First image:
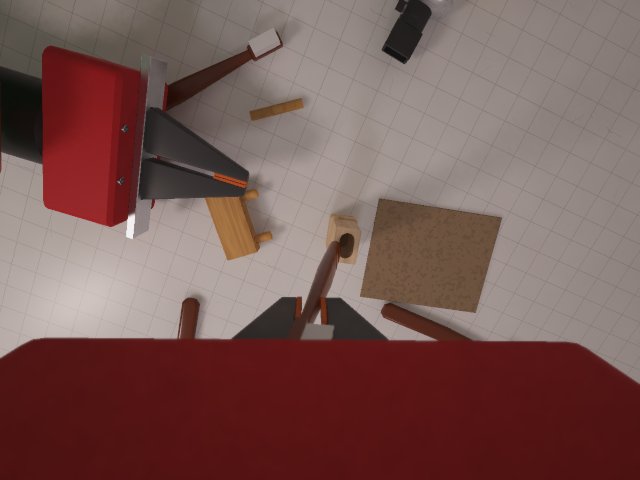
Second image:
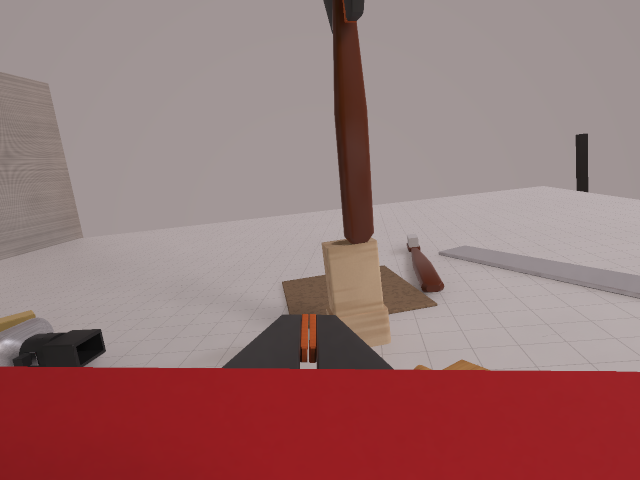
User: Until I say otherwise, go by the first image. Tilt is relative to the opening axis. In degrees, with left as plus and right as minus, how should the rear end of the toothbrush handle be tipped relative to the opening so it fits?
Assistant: -9°

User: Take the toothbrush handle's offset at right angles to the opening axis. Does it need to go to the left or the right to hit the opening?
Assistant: right

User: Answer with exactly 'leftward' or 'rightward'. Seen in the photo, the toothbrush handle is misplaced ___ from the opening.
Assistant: leftward

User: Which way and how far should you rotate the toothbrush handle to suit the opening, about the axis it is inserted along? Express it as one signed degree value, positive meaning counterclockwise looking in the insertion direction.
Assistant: -8°

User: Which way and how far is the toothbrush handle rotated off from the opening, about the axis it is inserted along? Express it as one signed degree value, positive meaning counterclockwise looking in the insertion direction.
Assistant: +8°

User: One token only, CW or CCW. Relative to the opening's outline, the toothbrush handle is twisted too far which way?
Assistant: CCW

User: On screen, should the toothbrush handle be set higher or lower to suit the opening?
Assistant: higher

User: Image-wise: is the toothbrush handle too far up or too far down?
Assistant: Too far down

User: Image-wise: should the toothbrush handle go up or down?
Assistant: Up
